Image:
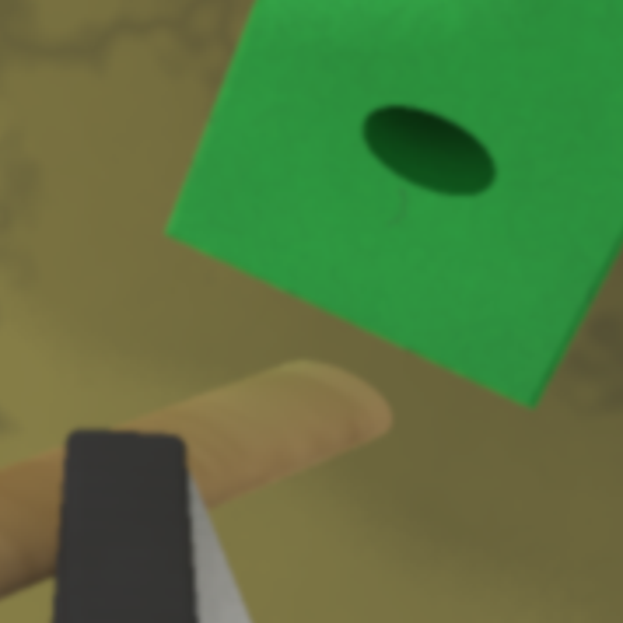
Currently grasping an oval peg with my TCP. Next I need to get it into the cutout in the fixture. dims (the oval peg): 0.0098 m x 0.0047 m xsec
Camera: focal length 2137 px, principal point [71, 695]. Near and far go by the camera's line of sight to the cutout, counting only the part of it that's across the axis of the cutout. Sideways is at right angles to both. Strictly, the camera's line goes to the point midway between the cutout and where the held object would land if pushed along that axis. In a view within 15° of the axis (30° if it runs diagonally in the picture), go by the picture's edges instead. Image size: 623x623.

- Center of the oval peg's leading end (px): [332, 399]
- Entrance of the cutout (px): [428, 151]
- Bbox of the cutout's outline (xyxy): [361, 105, 496, 196]
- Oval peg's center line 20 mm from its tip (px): [159, 468]
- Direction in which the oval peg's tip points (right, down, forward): [0.63, -0.31, 0.71]
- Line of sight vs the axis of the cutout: 20.3°
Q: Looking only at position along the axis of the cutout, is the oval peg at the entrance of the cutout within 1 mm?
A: No
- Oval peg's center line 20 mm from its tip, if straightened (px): [258, 529]
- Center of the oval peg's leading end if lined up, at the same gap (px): [361, 258]
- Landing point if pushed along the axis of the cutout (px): [400, 280]
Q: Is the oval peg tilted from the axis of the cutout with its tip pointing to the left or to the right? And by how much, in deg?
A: 21.1° right
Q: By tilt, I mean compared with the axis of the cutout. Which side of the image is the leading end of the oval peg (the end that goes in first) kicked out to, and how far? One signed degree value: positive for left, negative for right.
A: -21.1°
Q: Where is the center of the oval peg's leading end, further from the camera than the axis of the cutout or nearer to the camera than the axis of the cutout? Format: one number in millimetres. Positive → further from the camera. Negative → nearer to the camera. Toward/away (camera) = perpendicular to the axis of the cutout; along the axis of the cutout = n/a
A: 10.0
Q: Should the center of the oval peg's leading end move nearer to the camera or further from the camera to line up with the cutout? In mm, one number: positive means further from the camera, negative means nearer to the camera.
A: -10.0
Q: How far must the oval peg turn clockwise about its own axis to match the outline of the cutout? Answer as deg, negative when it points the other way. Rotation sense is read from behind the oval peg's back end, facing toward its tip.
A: 14.6
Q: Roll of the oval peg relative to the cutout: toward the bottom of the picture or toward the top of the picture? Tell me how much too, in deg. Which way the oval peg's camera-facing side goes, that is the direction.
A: 14.6° up
